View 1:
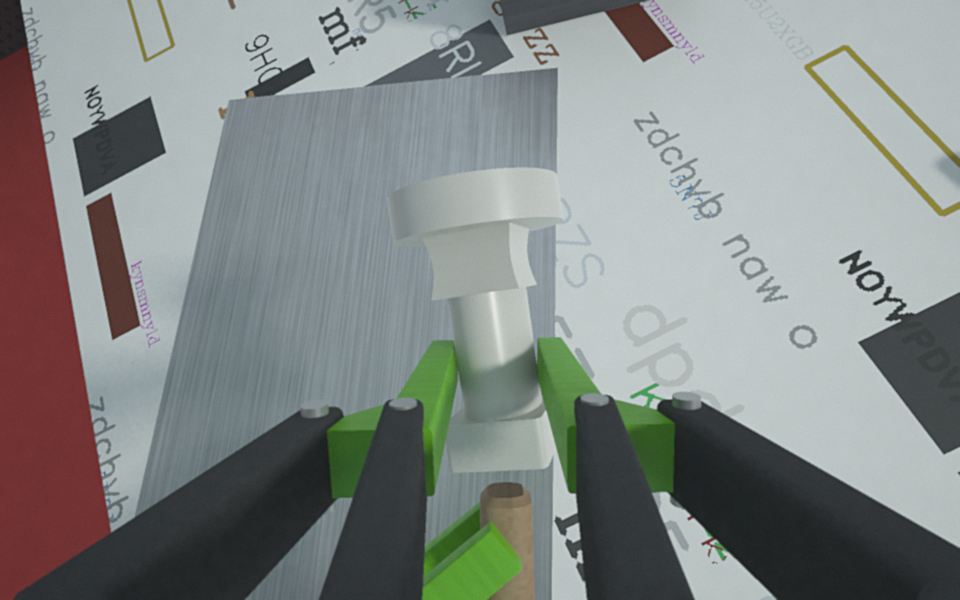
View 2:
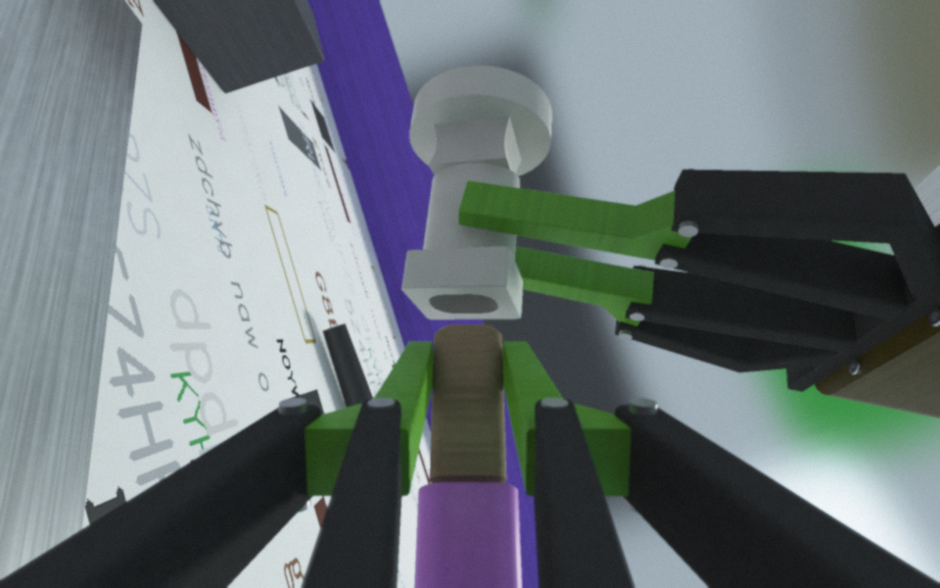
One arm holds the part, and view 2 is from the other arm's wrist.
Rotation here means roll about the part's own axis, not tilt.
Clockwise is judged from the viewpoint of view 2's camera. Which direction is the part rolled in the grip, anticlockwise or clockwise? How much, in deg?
14° anticlockwise

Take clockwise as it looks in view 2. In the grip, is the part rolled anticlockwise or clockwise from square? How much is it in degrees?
14° anticlockwise

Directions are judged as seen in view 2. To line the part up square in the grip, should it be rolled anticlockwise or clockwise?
clockwise
